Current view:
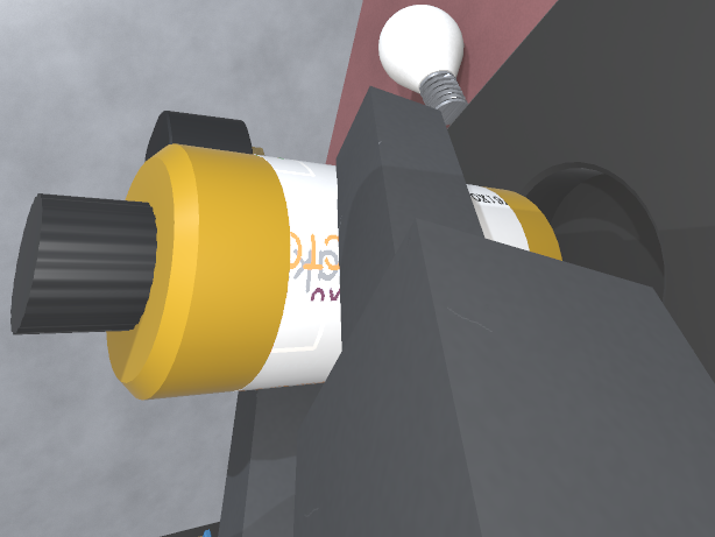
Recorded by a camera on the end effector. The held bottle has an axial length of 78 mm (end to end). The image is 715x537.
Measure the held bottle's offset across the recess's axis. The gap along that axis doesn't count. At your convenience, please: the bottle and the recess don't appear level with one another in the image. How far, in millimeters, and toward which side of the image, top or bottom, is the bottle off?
Toward the bottom, 2 mm
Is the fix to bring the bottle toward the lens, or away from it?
Away from the lens, 2 mm.
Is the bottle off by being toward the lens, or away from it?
Toward the lens, 2 mm.
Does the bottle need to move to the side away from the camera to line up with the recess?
Yes
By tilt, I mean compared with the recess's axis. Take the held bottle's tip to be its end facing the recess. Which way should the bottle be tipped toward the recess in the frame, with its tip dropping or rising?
rising
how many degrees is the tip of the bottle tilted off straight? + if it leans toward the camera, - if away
-2°
